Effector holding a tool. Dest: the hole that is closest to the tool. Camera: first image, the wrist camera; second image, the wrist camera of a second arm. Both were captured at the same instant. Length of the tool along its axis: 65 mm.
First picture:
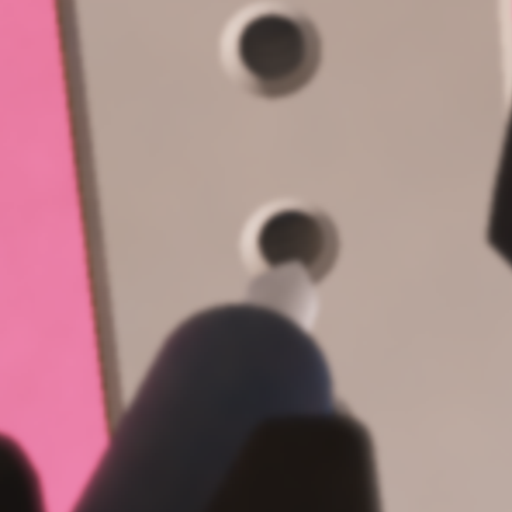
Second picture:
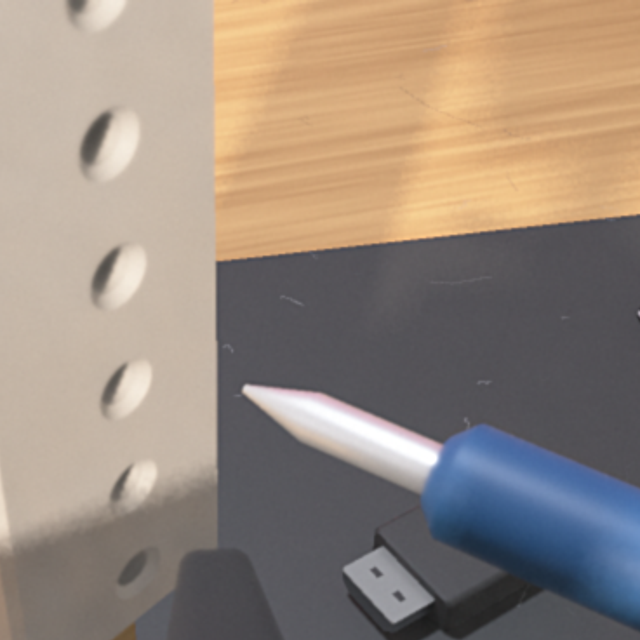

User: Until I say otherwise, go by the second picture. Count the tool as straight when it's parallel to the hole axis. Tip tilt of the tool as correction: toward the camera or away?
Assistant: As correction, the tip should be tilted 7° away from the camera.

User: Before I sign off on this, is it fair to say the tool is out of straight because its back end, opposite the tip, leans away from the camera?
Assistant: Yes

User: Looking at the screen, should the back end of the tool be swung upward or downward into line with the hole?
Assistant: downward

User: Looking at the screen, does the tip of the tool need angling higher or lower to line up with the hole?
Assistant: Higher

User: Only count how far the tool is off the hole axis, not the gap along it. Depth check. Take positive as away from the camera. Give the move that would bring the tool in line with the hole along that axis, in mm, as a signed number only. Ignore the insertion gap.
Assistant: -3.1

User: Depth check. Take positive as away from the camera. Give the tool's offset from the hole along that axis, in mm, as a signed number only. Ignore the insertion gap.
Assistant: +3.1

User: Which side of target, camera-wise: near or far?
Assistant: Far.

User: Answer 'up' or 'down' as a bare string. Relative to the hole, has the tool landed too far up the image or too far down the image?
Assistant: down

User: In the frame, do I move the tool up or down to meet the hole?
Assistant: up
